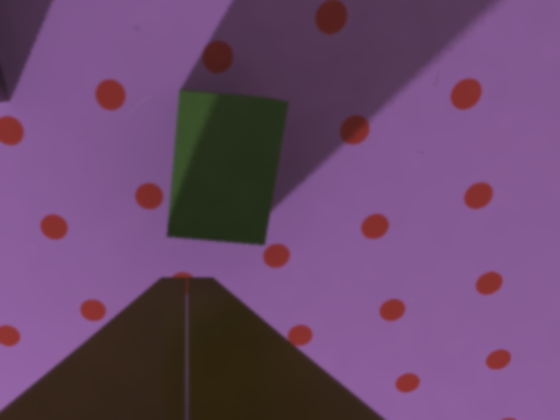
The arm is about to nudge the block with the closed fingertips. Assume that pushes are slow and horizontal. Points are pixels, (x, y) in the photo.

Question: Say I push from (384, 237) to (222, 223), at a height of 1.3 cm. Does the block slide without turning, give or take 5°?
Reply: No.
